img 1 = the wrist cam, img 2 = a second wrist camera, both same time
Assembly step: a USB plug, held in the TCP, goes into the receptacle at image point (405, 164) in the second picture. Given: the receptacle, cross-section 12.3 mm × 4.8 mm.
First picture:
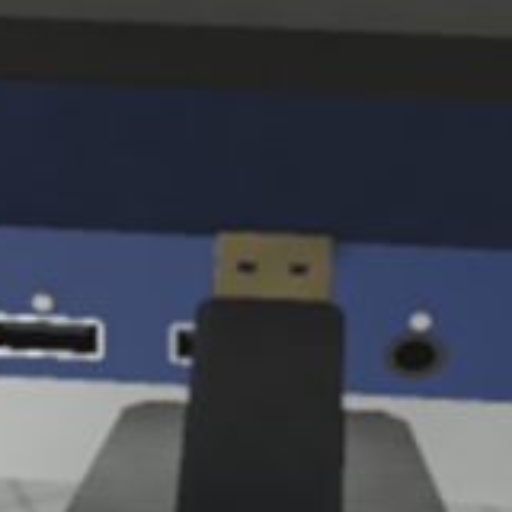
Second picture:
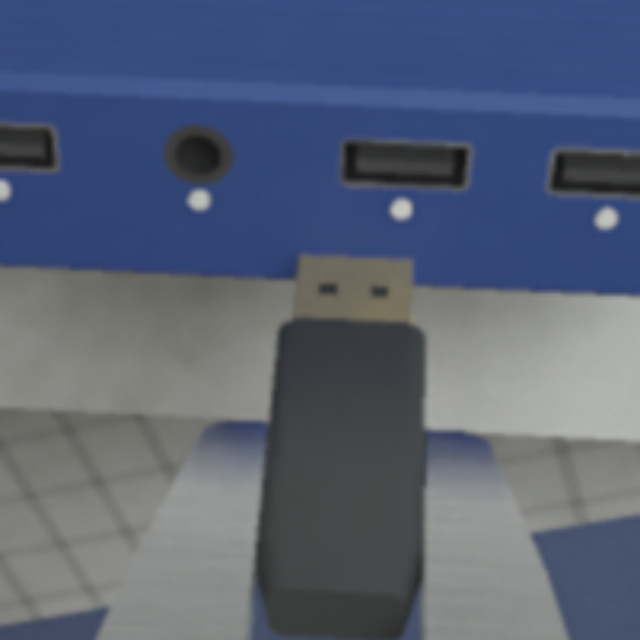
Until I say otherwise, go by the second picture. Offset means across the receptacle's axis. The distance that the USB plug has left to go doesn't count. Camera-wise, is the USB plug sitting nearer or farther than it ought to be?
farther
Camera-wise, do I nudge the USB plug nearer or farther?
nearer
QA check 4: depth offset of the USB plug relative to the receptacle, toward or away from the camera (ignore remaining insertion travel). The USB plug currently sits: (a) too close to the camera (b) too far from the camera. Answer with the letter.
b
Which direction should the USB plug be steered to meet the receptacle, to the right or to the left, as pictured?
It should be steered to the right.
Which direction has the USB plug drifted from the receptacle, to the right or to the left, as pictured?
It has drifted to the left.
